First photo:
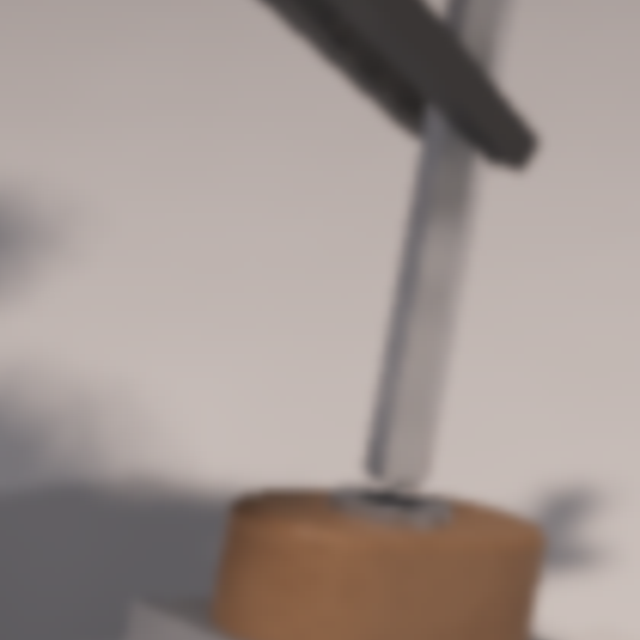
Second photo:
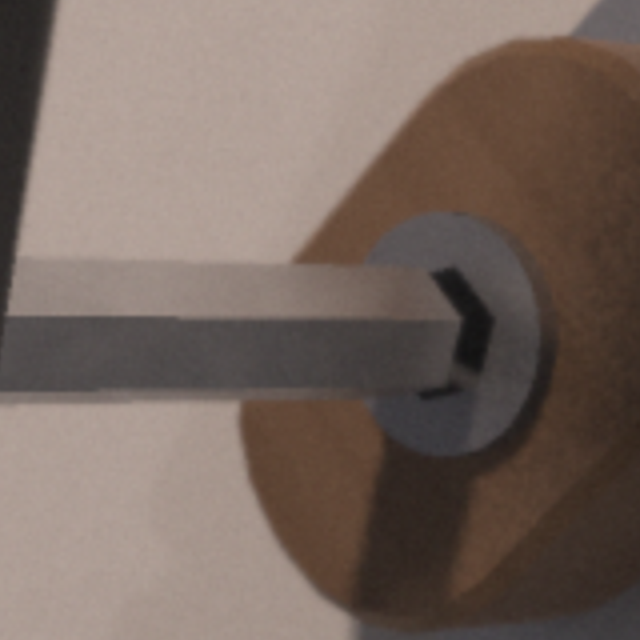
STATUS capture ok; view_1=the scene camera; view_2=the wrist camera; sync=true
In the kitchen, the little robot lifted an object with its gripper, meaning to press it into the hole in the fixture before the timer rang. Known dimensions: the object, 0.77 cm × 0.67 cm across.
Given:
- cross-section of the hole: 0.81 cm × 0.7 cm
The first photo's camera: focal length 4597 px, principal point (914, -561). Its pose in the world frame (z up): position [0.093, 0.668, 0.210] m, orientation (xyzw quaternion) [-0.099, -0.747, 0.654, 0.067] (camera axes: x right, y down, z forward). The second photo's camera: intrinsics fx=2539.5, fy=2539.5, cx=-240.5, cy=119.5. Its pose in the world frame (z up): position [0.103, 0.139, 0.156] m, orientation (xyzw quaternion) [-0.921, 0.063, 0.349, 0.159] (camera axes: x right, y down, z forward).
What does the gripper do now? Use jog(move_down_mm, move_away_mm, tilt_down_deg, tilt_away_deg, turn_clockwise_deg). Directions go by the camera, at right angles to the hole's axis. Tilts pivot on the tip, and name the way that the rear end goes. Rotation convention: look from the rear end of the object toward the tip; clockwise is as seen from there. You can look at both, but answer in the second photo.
jog(0.0, 0.0, 0, 0, 0)
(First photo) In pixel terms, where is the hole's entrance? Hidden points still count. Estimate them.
(390, 500)
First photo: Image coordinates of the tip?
(394, 480)
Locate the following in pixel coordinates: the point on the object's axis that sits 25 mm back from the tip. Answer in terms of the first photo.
(434, 257)
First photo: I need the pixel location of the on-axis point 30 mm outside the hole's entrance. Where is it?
(439, 232)
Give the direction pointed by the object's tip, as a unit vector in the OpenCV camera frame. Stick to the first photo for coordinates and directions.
[-0.17, 0.98, -0.06]
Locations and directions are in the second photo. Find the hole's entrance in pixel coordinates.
(439, 333)
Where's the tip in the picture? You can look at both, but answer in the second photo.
(413, 333)
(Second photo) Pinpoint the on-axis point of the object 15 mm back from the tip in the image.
(222, 332)
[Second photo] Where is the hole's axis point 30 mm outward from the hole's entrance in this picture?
(39, 331)
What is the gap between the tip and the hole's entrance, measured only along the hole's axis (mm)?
2
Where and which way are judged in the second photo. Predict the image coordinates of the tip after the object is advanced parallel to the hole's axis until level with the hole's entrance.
(438, 333)
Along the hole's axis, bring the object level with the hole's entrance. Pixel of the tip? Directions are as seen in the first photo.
(391, 500)
